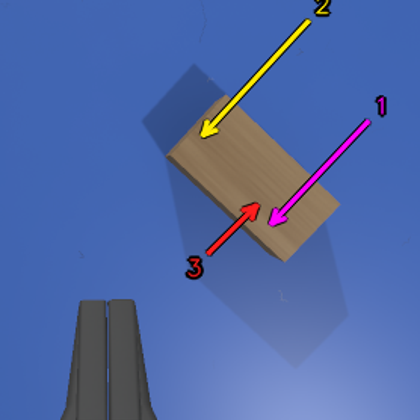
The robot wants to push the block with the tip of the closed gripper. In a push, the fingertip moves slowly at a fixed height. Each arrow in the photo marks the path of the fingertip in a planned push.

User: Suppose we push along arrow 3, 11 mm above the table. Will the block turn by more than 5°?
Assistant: Yes
